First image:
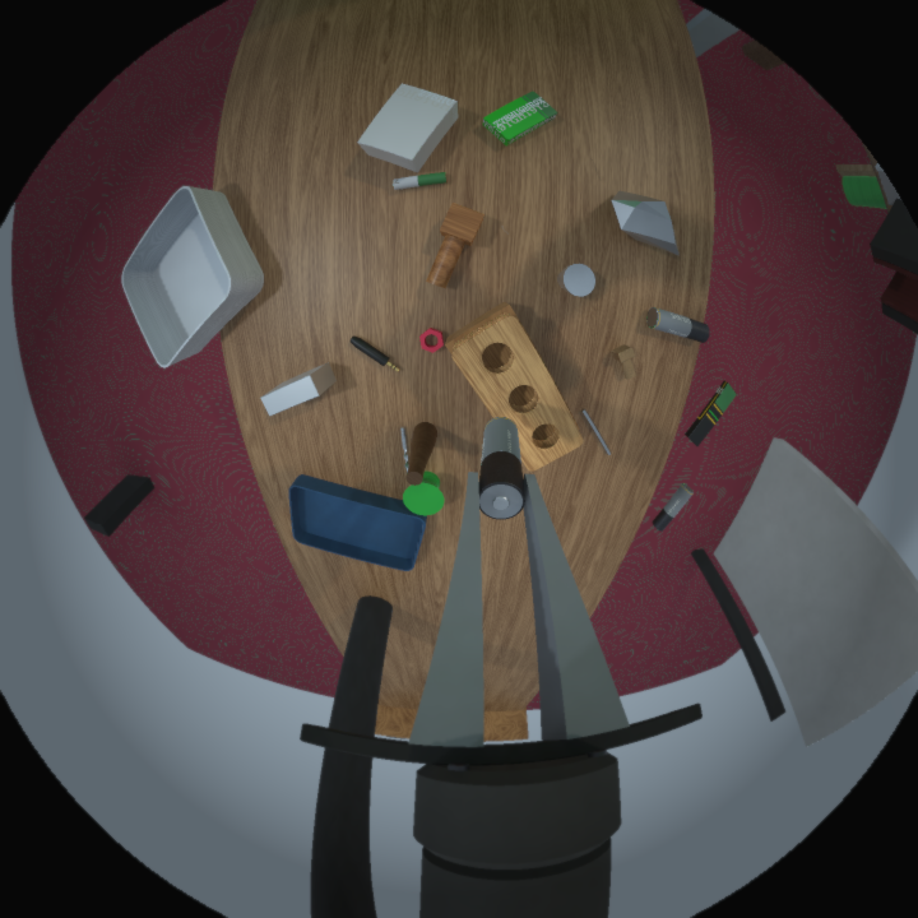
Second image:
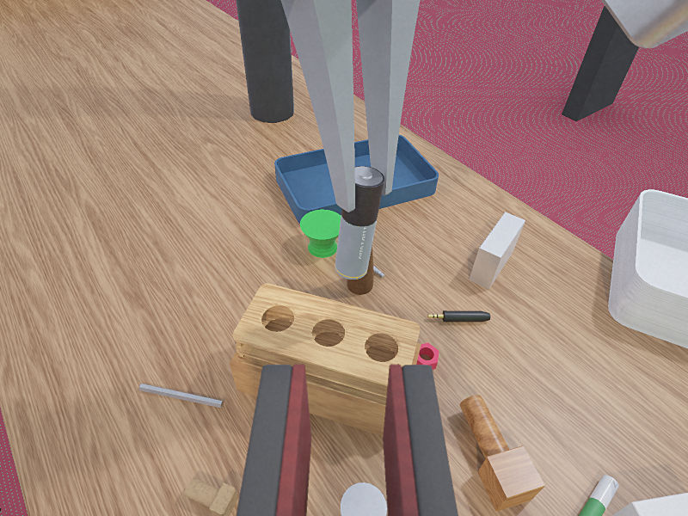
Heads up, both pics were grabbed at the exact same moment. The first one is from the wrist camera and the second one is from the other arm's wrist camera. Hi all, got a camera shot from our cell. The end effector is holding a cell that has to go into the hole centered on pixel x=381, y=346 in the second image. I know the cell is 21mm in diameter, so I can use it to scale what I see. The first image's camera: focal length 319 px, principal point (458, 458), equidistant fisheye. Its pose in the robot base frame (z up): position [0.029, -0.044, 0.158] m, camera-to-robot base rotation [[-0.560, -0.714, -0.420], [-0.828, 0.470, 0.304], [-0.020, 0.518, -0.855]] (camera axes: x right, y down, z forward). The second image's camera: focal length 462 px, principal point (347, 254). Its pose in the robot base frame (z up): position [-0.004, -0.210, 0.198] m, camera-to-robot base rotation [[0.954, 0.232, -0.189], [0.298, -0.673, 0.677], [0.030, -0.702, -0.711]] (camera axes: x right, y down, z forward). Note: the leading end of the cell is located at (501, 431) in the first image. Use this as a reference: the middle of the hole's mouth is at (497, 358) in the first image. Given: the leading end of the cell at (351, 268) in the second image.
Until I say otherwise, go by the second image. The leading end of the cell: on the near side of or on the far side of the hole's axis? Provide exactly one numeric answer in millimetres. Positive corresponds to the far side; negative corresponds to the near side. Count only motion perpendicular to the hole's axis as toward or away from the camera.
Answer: 26
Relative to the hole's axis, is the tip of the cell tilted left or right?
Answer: left
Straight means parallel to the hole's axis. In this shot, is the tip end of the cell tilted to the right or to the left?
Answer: It's tilted to the left.
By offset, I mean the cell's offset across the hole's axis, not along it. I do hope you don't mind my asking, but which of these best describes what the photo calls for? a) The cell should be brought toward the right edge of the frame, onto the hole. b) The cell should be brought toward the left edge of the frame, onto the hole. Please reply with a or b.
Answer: a
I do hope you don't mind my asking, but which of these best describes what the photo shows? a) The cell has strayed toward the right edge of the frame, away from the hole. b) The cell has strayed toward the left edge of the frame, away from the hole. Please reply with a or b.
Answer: b
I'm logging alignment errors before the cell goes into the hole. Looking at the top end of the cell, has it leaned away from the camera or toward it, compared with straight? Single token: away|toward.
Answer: away
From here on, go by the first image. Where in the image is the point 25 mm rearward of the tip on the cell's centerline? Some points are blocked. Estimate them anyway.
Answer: (501, 451)
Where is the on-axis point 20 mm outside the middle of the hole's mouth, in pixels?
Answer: (500, 365)
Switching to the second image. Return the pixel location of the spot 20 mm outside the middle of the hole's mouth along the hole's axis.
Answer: (384, 328)
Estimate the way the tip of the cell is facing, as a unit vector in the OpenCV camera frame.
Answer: [-0.11, 0.73, 0.67]
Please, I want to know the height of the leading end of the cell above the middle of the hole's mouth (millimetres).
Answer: 46
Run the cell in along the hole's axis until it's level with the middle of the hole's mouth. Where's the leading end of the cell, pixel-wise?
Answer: (348, 312)
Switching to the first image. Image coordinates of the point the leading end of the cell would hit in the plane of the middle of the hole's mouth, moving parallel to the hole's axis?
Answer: (495, 404)
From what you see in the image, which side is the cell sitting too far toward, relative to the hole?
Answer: The left
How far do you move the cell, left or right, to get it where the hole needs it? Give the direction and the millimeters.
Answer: 12 mm right
